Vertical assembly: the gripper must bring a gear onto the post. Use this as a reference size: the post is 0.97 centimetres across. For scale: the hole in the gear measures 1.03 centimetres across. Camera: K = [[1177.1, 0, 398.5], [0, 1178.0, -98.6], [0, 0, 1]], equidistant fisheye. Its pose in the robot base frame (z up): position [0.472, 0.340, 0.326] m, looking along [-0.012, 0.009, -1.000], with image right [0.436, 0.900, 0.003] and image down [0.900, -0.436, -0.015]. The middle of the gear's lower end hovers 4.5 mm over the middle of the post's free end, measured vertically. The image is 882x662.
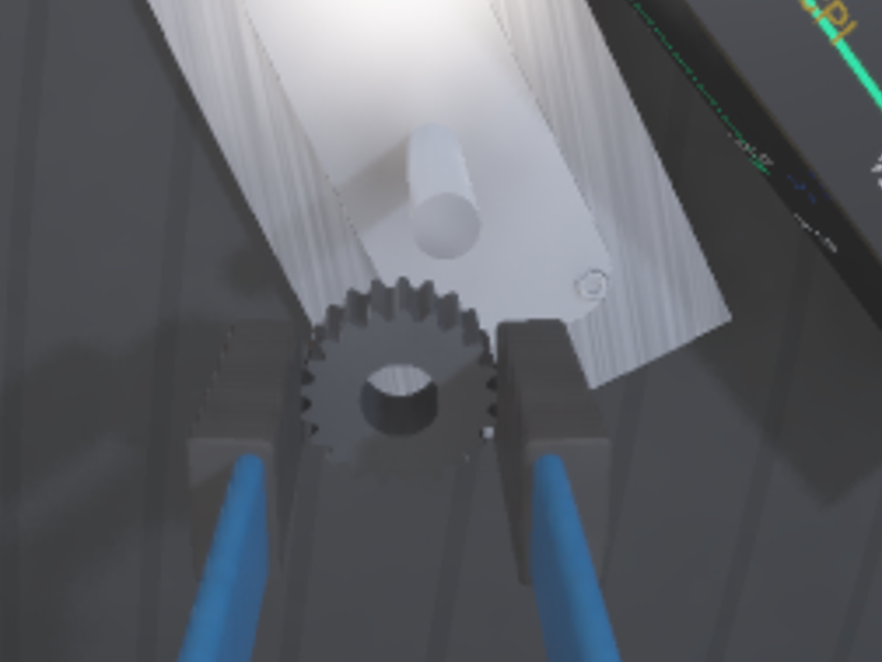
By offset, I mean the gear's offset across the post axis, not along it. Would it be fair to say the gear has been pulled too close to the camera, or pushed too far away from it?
pushed
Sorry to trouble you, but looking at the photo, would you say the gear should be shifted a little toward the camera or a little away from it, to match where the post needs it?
toward
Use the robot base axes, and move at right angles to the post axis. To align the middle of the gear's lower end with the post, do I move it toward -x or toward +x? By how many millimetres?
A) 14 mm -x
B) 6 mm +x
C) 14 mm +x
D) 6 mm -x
A
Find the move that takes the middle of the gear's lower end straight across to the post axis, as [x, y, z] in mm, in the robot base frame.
[-13.9, 13.9, 0.0]
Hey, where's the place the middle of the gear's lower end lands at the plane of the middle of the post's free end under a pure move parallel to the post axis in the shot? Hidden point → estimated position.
(399, 350)
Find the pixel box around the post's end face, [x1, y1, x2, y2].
[411, 193, 480, 259]
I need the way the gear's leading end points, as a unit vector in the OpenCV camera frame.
[0.00, 0.00, 1.00]
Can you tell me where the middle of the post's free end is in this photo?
(445, 226)
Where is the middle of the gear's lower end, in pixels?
(399, 362)
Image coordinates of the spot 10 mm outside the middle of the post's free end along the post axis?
(449, 246)
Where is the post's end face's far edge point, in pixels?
(448, 259)
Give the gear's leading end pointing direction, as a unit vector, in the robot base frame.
[-0.01, 0.01, -1.00]
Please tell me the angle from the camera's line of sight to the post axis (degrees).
15°
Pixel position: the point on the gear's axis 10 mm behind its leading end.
(399, 390)
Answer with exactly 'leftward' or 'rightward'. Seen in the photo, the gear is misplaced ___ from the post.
leftward
